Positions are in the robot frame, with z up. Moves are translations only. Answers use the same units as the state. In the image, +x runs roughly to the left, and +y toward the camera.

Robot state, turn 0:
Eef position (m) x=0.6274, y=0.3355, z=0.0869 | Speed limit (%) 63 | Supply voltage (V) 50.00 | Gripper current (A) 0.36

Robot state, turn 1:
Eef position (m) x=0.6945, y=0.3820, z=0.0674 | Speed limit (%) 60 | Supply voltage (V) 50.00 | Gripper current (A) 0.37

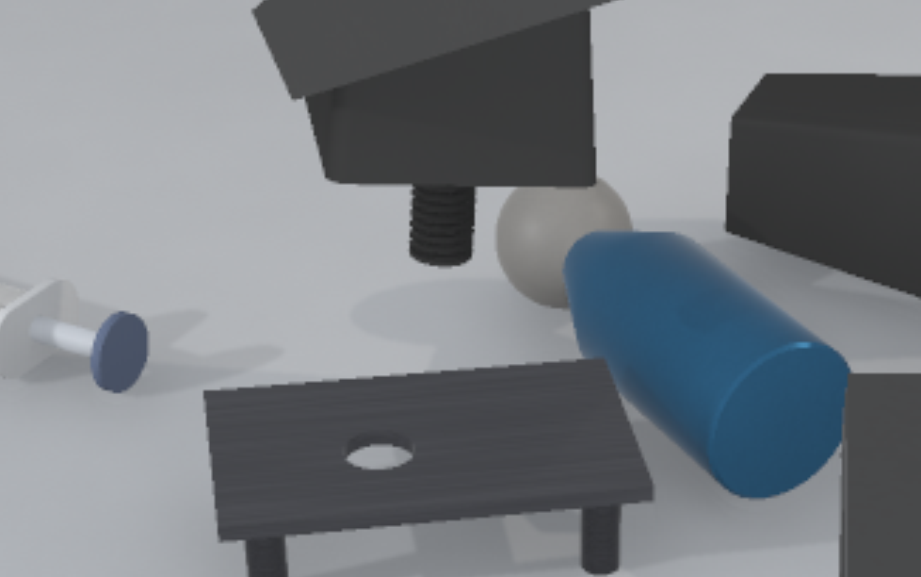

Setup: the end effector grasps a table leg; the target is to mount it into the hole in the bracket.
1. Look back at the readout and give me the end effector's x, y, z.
x=0.6945, y=0.3820, z=0.0674

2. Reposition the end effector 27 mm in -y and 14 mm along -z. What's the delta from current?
x=0.0000, y=-0.0270, z=-0.0140

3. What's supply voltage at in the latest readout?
50.00 V

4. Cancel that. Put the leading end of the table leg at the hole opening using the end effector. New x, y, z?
x=0.7034, y=0.3887, z=0.0446
